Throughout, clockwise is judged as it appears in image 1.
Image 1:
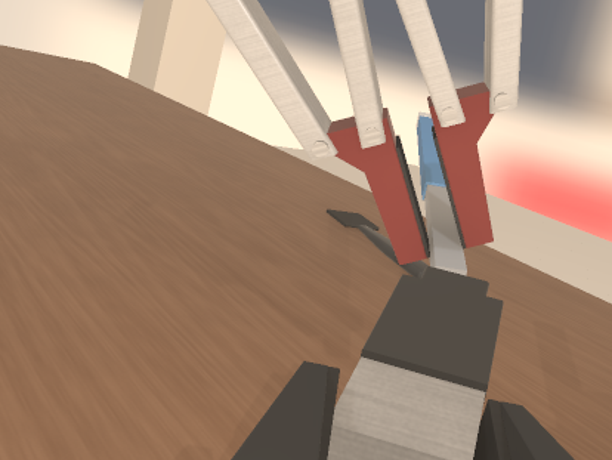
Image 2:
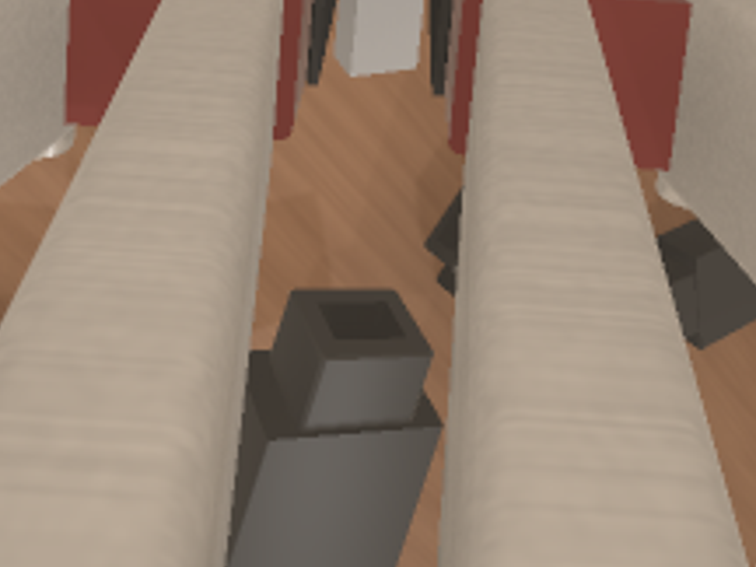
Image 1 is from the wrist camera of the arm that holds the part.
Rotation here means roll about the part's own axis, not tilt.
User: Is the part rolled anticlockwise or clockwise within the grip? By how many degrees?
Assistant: 4.6 deg anticlockwise
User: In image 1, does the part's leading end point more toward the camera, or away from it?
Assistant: Away
